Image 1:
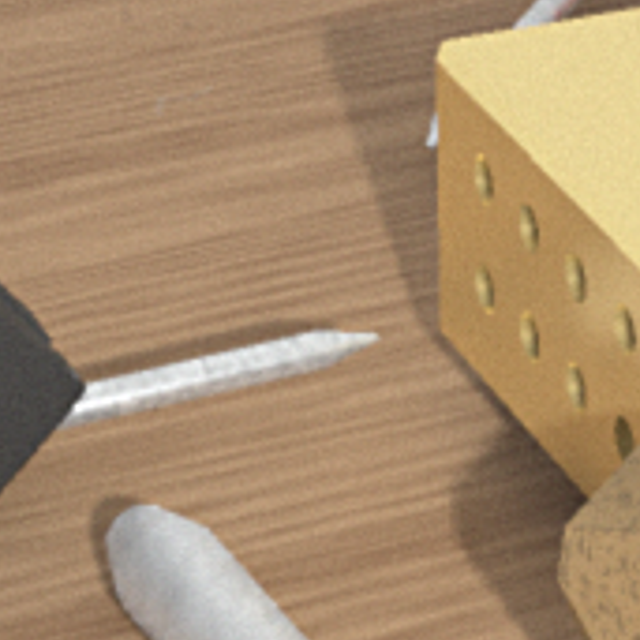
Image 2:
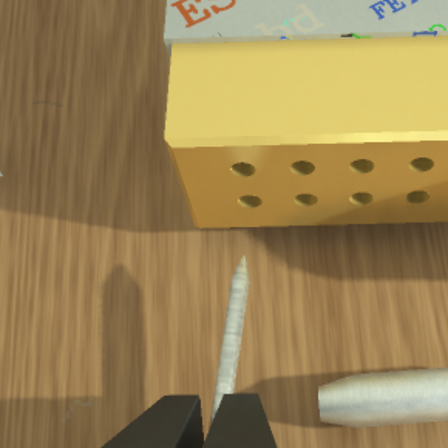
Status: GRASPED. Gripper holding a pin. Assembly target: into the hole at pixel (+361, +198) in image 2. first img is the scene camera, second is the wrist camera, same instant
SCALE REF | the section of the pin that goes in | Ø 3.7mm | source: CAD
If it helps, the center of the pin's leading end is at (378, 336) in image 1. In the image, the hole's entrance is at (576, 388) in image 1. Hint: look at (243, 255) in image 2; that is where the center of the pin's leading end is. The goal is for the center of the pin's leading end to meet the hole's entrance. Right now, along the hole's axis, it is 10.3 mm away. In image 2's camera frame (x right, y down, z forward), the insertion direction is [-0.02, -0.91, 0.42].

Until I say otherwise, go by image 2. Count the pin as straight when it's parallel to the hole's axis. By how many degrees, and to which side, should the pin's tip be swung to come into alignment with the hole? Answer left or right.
6 degrees, left
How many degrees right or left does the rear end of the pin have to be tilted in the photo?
6° right.
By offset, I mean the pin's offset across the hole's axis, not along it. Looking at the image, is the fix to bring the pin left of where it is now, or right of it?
The fix is to bring it right.
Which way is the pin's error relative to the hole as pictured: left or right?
Left
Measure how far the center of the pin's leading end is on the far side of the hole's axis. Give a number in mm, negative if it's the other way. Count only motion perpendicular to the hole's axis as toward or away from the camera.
5
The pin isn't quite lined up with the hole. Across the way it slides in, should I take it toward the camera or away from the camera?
toward
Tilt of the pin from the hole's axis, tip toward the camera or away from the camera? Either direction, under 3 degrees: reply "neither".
toward
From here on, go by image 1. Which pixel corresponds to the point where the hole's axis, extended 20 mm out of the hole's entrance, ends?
(370, 428)
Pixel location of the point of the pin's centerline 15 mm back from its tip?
(223, 372)
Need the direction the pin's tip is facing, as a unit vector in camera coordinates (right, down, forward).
[0.95, -0.22, 0.23]
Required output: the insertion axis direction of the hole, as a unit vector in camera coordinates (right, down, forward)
[0.91, -0.17, 0.38]
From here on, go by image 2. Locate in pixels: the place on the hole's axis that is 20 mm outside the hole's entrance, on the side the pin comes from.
(364, 288)
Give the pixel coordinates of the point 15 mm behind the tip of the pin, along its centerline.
(233, 327)
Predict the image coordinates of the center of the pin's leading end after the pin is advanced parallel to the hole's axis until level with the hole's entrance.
(245, 211)
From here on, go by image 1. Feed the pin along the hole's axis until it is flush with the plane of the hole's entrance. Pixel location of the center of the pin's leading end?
(479, 317)
